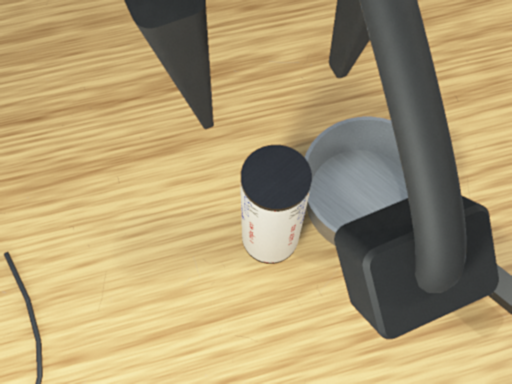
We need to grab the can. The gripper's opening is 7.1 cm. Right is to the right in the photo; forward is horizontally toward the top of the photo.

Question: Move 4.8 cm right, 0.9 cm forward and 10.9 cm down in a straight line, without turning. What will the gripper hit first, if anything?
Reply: Nothing
